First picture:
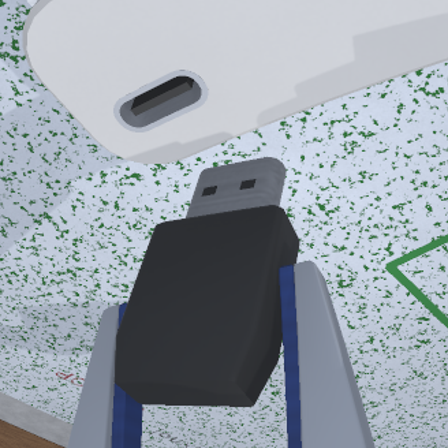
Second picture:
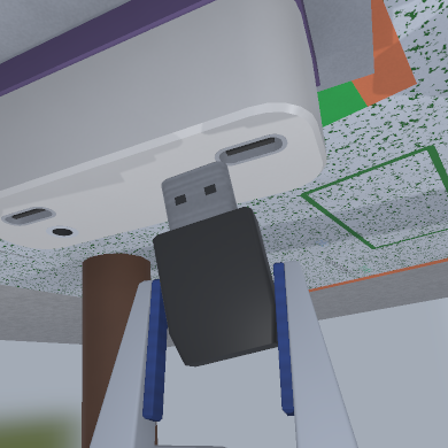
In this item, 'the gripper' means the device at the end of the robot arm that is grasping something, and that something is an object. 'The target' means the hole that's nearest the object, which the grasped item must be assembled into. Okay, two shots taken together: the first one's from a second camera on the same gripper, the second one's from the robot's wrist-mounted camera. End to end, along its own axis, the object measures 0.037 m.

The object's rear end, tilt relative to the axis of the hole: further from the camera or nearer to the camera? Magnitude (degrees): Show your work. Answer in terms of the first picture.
If it were straight, the object would be seen about 41° from end-on
It's seen about 45° from end-on
Its rear end leans 45 - 41 = 4° further from the camera, so its tip points nearer to the camera
Answer: Further, 4 degrees
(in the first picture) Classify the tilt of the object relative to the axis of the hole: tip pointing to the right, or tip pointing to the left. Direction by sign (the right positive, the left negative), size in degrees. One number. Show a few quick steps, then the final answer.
Tip at (242, 173)
30 mm back along its center line: (195, 344)
If it were straight, that would be at (224, 340)
The difference has a component of 26.0 px to the left
At about 8.26 px/mm, that's 26.0 / 8.26 = 3.1 mm
Its rear end leans asin(3.1 / 30) = 6° that way, so its tip points to the right
Answer: +6
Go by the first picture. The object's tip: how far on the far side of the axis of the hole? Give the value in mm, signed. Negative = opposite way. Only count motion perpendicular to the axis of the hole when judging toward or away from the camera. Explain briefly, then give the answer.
The first picture: tip at (242, 173), hole at (159, 102)
The second picture: tip at (194, 175), hole at (250, 150)
Let g be the gap along the axis, d the offset away from the first picture's camera, and s the offset to the right in the first picture
s ≈ 14.7 mm
In the first picture it looks 6.7 mm out along the axis: 0.59 g + 0.8 d - 0.11 s = 6.7
In the second picture it looks 3.1 mm out along the axis: 0.85 g - 0.48 d - 0.24 s = 3.1
Solving: g = 9.6 mm, d = 3.3 mm
Answer: +3.3
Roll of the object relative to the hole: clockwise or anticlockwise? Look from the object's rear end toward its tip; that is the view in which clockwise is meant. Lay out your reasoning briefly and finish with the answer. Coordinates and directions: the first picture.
Across its tip, its midline runs from (202, 180) to (285, 165)
Matched to the hole, that would run from (204, 183) to (282, 162)
So it's rolled about 6° clockwise
Answer: Clockwise
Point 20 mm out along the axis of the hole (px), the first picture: (134, 185)
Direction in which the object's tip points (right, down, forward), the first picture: [0.22, -0.84, 0.49]
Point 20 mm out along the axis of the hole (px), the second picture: (259, 234)
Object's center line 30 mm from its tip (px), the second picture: (224, 319)
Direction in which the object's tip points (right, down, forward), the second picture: [-0.20, -0.94, 0.26]
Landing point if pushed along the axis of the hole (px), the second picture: (191, 133)
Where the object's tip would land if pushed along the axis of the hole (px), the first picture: (246, 134)
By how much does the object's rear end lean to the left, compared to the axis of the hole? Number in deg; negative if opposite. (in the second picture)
-7
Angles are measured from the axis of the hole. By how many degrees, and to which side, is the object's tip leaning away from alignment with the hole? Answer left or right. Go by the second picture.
7 degrees, left
